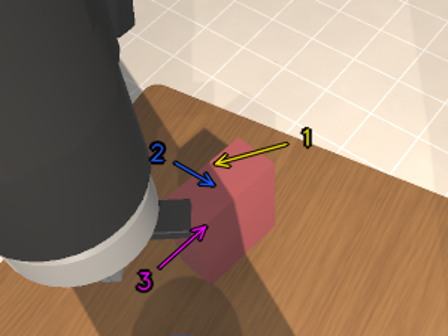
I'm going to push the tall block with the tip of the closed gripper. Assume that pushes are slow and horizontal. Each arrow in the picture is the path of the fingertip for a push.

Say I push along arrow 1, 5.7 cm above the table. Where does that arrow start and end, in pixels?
From [286, 144] to [215, 163]

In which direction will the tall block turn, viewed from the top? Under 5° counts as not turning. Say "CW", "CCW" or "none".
CCW
